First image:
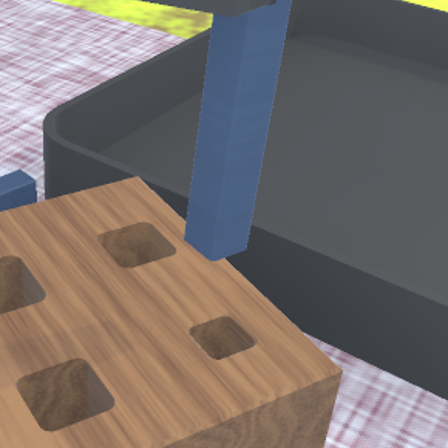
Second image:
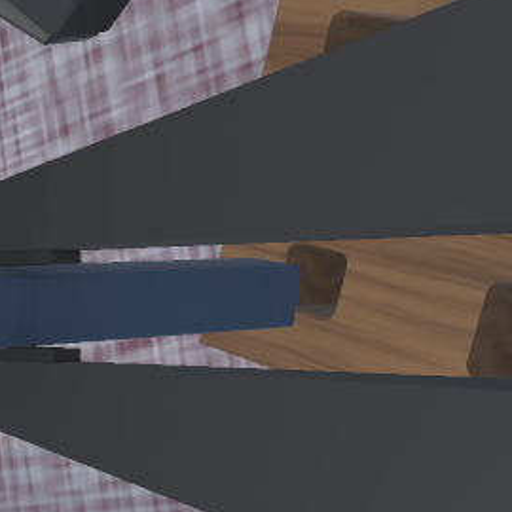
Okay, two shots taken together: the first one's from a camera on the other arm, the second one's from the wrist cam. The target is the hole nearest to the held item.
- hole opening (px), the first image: (221, 335)
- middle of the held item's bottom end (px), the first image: (215, 243)
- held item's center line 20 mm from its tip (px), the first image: (232, 130)
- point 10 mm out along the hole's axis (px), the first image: (228, 287)
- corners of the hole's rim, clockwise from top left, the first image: (185, 327), (228, 311), (258, 342), (214, 359)
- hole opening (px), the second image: (309, 279)
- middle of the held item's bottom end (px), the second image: (269, 292)
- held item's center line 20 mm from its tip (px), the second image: (157, 297)
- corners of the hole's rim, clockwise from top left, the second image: (289, 239), (347, 255), (330, 320), (273, 302)
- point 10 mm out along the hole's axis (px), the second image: (261, 278)
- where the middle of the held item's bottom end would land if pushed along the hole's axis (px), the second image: (344, 292)
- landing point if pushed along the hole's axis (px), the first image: (206, 315)

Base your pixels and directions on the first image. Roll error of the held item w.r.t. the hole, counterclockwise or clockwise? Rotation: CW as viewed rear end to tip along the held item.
counterclockwise

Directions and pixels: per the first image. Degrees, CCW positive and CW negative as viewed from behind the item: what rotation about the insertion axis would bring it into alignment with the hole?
-6°

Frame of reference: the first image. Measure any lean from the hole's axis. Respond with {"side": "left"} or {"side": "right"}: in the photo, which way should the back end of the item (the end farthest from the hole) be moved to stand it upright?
{"side": "left"}

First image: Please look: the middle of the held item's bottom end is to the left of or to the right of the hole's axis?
left

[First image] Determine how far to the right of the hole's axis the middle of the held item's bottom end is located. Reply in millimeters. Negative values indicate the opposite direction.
-2.9

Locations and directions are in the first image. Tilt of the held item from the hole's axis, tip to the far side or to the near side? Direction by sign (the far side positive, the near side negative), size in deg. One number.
-1

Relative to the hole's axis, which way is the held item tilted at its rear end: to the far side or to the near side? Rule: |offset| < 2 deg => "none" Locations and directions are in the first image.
none

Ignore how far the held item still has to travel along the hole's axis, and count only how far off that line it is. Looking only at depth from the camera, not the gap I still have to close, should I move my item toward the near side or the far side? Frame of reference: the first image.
Toward the near side.
